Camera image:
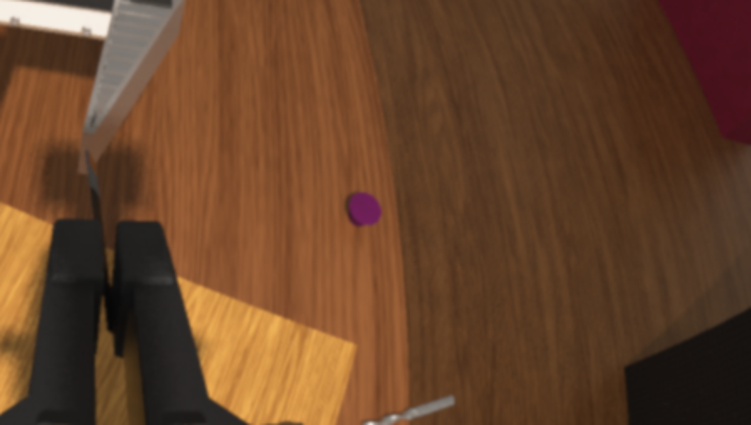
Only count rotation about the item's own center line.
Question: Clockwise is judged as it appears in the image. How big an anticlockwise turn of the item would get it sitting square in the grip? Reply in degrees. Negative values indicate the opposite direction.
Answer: -18
